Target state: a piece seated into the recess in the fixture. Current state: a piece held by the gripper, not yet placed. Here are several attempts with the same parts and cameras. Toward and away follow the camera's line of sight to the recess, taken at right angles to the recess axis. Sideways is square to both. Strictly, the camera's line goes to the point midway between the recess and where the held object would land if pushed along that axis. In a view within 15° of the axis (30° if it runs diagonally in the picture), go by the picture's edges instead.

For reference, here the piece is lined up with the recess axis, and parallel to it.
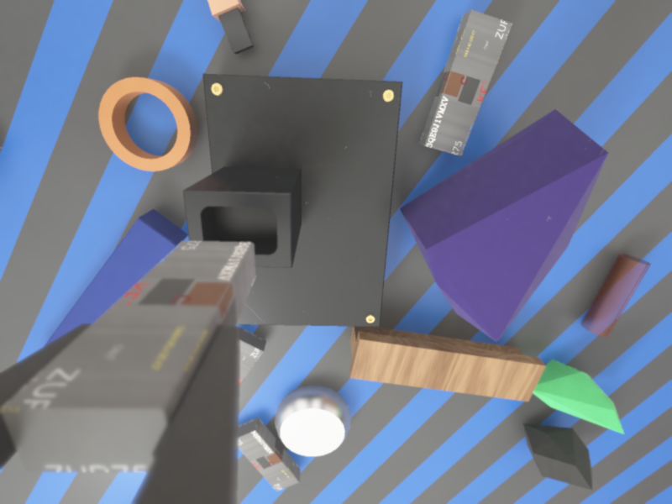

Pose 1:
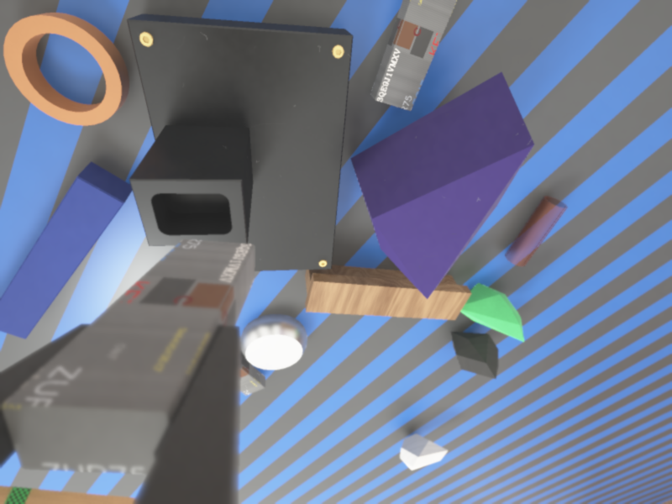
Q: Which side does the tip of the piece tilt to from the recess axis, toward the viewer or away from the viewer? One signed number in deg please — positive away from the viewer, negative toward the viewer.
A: 13
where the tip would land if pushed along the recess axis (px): (229, 200)

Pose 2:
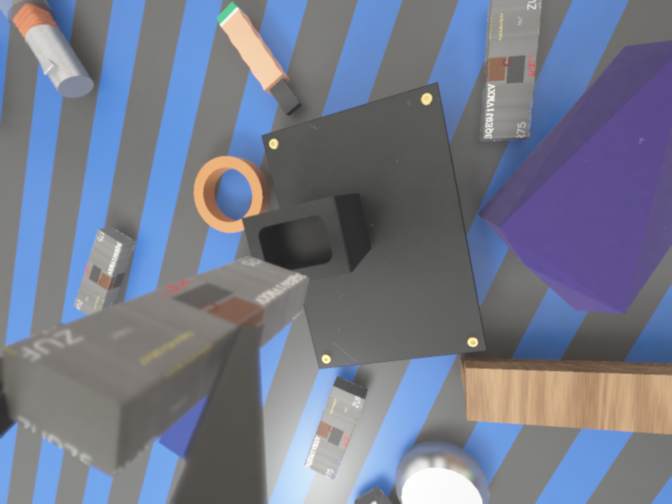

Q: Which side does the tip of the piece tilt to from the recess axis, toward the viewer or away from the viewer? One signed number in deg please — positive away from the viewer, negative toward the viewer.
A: -5
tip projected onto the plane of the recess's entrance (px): (305, 263)

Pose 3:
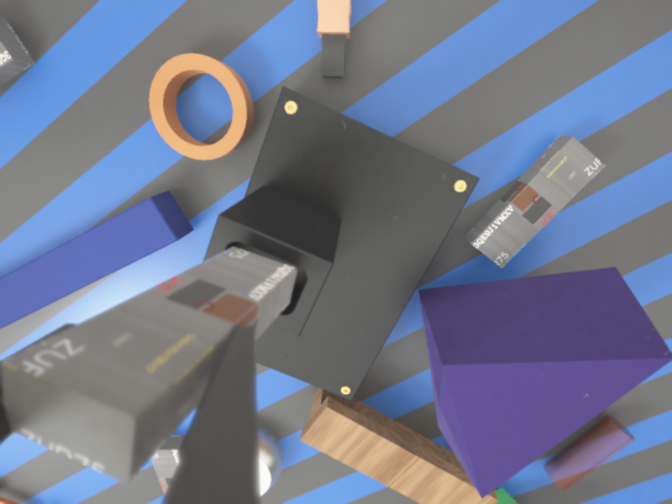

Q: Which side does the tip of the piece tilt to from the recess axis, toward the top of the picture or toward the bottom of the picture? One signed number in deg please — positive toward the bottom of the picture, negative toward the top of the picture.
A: 4
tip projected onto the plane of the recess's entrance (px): (265, 267)

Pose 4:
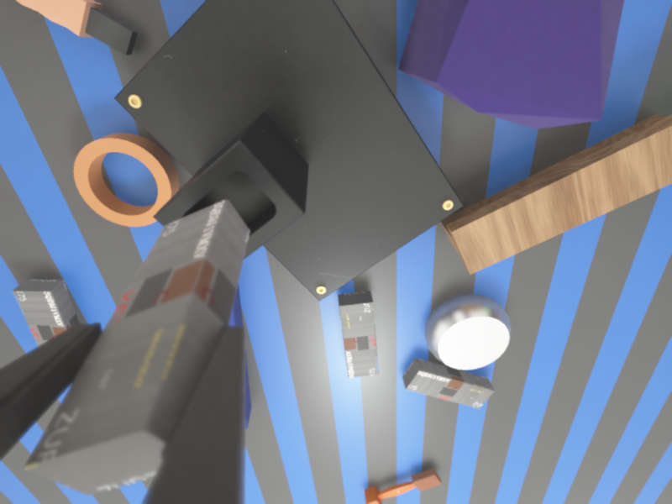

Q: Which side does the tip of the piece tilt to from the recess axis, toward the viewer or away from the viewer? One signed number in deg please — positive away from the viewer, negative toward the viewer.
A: -6
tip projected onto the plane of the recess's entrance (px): (217, 212)

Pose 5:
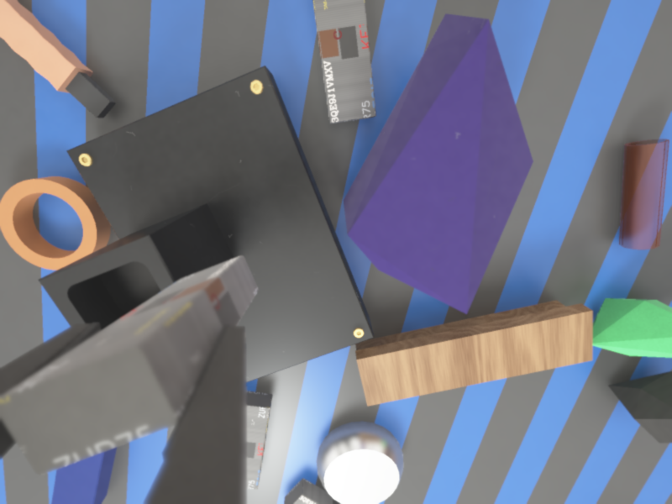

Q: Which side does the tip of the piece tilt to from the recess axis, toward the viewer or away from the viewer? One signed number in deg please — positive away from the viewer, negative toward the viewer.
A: 5
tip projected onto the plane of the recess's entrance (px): (221, 282)

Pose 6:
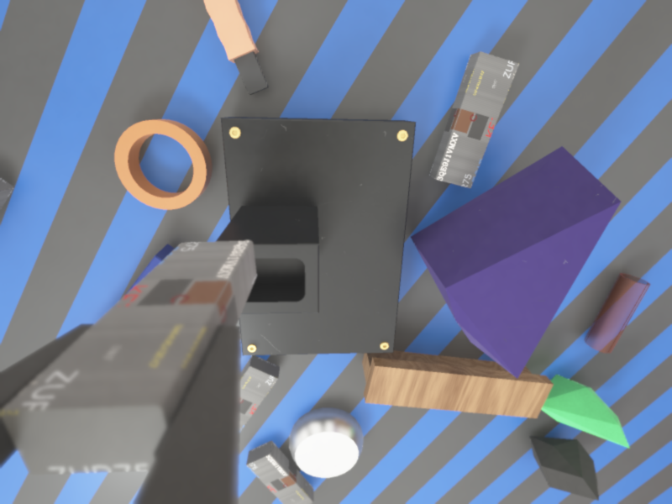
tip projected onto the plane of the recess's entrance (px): (234, 235)

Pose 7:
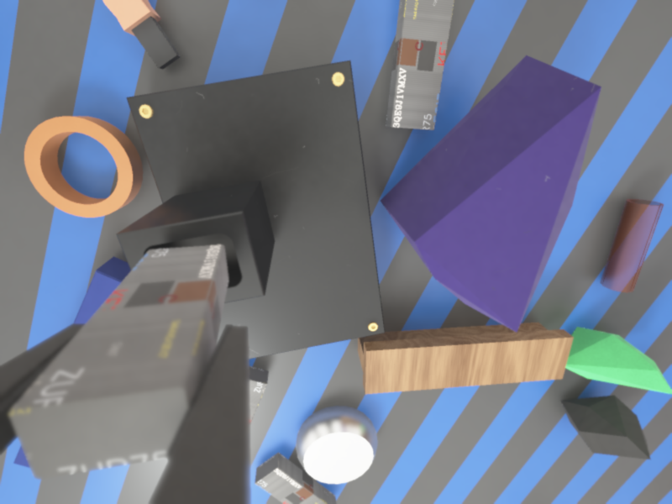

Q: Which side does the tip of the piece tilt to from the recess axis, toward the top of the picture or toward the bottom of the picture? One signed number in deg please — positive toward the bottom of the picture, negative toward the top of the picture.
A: 1
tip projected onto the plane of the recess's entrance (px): (194, 259)
